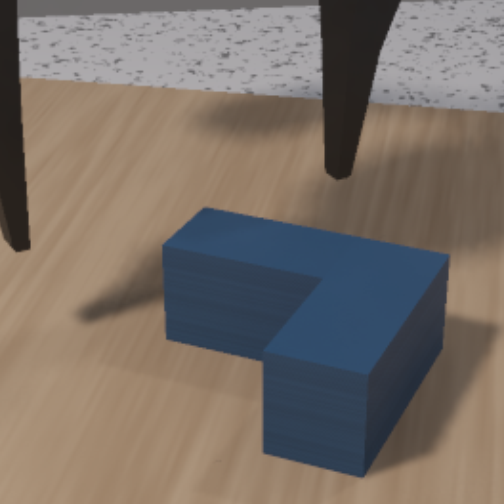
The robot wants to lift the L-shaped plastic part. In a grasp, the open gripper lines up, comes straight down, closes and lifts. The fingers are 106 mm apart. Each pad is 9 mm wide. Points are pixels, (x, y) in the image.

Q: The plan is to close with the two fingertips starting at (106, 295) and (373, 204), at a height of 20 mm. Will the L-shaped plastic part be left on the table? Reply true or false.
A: false
